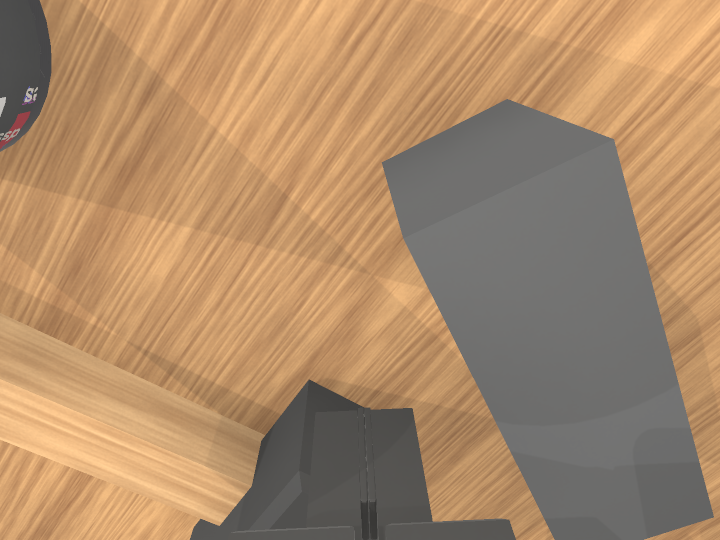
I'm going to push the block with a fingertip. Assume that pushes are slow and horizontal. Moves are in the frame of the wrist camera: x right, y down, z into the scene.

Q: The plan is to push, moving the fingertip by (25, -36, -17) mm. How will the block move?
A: It slides, and turns clockwise by about 25° (seen from above).

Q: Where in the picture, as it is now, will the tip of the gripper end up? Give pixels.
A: (494, 262)

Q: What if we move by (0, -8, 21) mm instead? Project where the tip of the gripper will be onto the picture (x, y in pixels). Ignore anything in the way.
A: (363, 372)
